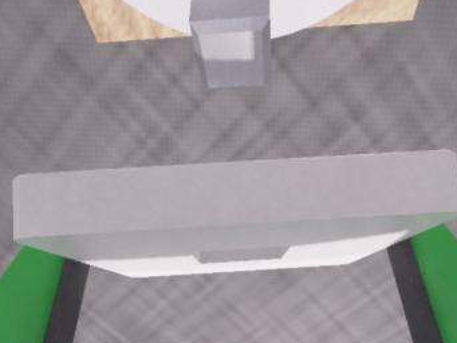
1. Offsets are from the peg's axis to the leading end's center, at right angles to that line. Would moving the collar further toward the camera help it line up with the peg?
Yes
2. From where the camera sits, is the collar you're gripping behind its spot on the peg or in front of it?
Behind
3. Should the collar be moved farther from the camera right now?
No
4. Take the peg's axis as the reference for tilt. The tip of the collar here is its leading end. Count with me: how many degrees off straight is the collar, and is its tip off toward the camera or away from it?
18 degrees, toward the camera.
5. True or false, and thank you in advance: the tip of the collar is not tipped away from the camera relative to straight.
True
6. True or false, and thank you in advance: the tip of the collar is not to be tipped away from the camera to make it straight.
False
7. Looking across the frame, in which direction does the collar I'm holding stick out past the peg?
To the right.
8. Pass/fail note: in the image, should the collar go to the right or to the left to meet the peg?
To the left
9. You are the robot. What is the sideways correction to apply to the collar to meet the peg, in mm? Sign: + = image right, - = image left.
-1.2 mm
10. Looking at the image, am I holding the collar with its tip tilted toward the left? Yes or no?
Yes
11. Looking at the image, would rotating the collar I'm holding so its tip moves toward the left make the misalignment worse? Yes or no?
Yes
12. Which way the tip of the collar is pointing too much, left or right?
It points too much to the left.
